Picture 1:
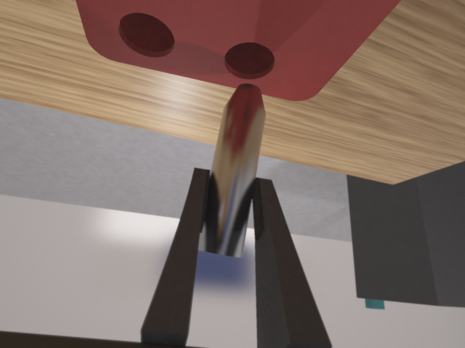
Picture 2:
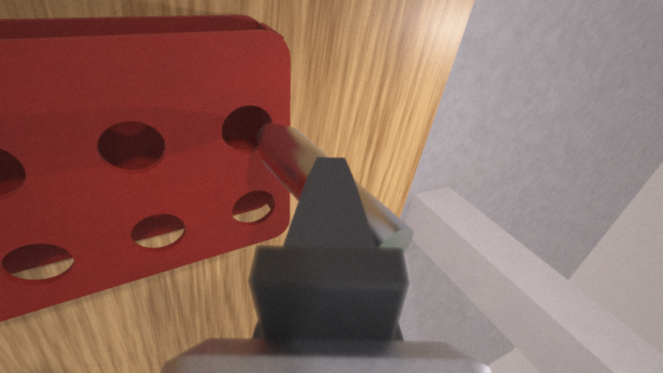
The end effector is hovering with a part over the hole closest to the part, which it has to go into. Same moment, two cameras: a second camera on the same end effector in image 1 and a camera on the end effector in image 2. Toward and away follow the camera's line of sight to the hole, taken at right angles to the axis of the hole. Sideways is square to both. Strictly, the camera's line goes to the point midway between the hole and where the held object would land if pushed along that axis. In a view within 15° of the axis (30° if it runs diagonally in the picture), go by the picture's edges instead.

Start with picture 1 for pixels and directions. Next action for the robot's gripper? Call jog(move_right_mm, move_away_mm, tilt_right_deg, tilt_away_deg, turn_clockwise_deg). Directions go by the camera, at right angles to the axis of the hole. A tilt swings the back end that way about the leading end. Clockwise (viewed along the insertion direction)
jog(-0.7, -7.0, 7, -8, 0)
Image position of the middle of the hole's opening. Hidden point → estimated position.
[249, 62]
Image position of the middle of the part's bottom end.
[249, 90]
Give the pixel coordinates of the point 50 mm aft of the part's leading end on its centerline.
[232, 177]
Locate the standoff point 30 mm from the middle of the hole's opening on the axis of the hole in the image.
[246, 109]
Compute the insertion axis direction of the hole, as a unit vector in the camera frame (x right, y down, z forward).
[0.07, -0.93, 0.36]
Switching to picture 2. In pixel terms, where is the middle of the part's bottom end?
[268, 134]
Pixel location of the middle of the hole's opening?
[248, 130]
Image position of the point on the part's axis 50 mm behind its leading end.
[327, 192]
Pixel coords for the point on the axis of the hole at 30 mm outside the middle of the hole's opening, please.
[267, 158]
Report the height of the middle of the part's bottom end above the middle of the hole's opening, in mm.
12.9 mm
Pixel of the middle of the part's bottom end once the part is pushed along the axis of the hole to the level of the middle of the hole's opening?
[260, 123]
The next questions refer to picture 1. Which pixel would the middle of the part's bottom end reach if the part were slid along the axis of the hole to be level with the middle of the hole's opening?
[250, 71]
